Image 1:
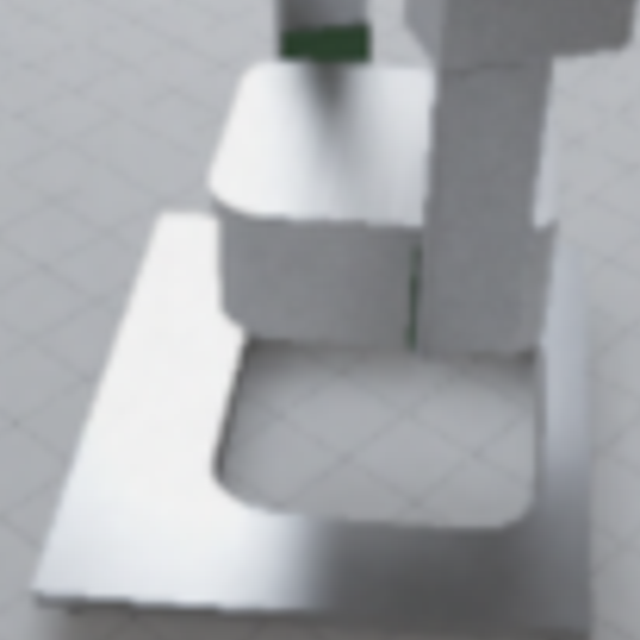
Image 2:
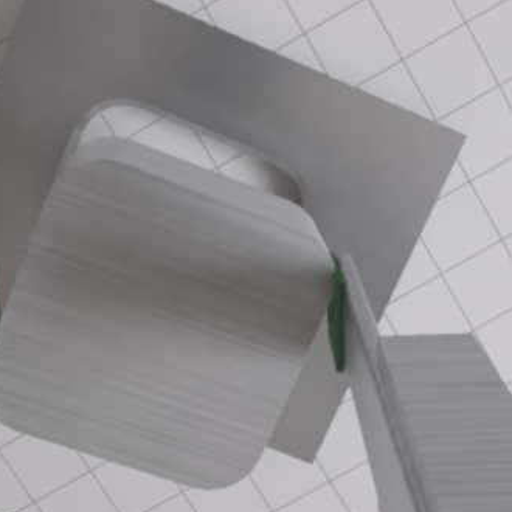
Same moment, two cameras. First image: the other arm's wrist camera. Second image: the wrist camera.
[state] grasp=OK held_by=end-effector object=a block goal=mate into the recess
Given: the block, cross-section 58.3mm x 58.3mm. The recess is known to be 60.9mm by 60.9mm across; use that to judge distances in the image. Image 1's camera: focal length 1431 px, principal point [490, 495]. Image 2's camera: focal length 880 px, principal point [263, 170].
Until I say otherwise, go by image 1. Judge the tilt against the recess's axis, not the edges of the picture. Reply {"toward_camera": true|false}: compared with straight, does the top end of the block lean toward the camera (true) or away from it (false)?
{"toward_camera": false}
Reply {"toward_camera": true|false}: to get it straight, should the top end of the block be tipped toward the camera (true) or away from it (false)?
{"toward_camera": true}
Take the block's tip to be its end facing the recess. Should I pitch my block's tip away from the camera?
Yes.
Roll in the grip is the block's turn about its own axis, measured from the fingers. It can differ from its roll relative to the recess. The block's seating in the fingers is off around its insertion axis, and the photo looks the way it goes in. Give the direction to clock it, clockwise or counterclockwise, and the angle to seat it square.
counterclockwise, 24°
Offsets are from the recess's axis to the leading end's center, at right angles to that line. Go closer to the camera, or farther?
Closer.
